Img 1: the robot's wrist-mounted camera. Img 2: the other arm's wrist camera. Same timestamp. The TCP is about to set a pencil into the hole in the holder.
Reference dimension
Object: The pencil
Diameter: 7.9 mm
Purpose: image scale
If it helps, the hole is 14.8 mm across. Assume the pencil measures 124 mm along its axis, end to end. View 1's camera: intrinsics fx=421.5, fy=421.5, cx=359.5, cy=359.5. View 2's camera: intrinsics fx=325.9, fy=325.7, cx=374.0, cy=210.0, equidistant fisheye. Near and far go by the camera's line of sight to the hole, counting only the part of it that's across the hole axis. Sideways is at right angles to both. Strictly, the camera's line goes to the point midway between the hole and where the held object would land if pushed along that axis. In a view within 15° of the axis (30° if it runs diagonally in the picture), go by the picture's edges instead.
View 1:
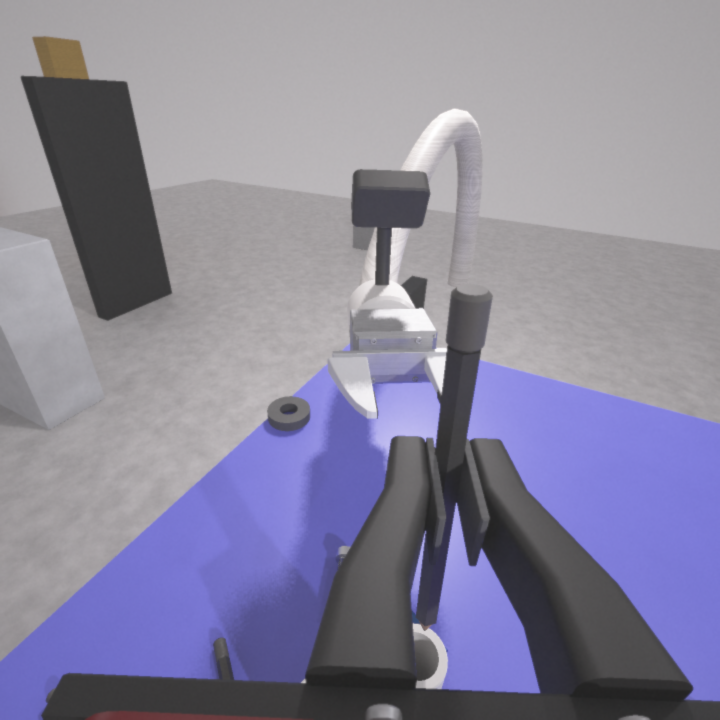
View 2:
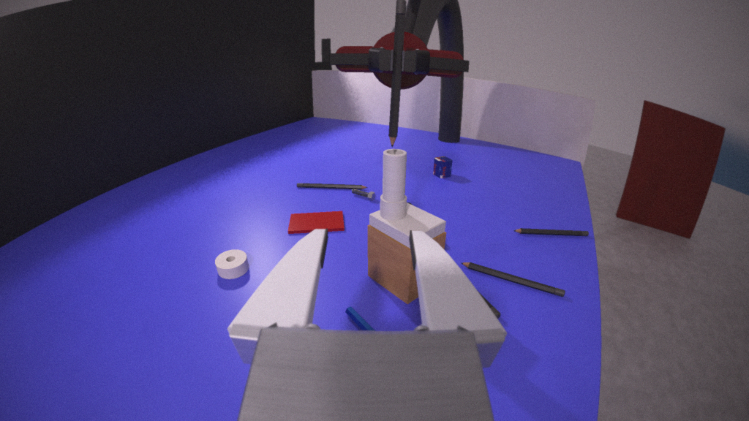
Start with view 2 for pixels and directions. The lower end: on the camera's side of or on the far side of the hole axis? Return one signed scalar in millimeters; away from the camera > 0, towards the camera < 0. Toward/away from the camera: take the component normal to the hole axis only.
-5.2
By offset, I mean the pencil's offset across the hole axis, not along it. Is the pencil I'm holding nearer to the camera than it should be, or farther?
It's nearer than it should be.
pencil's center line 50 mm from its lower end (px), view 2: (396, 89)
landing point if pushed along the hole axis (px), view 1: (422, 638)
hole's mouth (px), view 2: (395, 152)
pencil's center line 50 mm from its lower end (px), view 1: (437, 537)
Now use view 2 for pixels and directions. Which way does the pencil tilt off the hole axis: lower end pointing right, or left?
left
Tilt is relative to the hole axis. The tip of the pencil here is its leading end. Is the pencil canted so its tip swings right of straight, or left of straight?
Left
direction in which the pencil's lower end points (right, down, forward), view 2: [-0.05, 0.88, 0.47]
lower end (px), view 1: (424, 629)
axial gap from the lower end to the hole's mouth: 6.1 mm
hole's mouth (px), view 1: (417, 655)
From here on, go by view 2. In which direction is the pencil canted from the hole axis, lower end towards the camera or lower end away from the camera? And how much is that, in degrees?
away, 0.6°
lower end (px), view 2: (392, 147)
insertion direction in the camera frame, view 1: [-0.03, 0.85, 0.53]
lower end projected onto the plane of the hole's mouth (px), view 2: (392, 153)
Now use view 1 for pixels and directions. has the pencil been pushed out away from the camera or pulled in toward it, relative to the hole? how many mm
pushed out away from the camera, 5.8 mm
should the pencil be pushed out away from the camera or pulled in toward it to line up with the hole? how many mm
pulled in toward the camera, 5.8 mm
